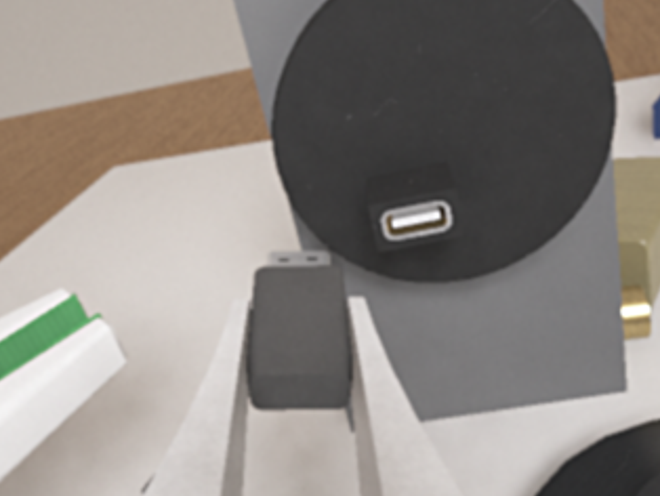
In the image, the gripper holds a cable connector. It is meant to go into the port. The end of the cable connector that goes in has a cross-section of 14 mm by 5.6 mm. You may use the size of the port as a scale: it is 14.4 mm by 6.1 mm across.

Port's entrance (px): (416, 220)
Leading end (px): (298, 261)
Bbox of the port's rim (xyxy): [385, 204, 447, 236]
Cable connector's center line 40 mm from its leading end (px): (299, 375)
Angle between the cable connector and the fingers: 0 degrees
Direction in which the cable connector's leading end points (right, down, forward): [0.00, -0.49, 0.87]
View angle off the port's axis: 24 degrees
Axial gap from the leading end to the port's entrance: 16.7 mm
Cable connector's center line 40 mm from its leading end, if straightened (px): (282, 366)

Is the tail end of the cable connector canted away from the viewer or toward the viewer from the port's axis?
Away

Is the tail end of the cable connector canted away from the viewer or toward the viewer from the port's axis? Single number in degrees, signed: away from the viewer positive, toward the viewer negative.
3

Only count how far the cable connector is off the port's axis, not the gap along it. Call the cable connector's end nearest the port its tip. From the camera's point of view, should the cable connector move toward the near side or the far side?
Toward the near side.

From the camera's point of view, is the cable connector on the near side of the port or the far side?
The far side.

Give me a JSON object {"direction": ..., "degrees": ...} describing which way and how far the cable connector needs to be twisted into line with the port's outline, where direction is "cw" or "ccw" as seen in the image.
{"direction": "ccw", "degrees": 13}

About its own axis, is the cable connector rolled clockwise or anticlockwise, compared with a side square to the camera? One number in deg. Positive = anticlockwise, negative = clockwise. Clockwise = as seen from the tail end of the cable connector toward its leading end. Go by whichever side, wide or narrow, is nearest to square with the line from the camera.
0

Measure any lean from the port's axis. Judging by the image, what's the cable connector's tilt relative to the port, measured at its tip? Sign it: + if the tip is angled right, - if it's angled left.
-4°

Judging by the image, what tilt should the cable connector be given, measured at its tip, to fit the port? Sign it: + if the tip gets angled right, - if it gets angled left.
4°

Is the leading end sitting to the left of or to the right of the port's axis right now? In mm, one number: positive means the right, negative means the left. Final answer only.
-27.3
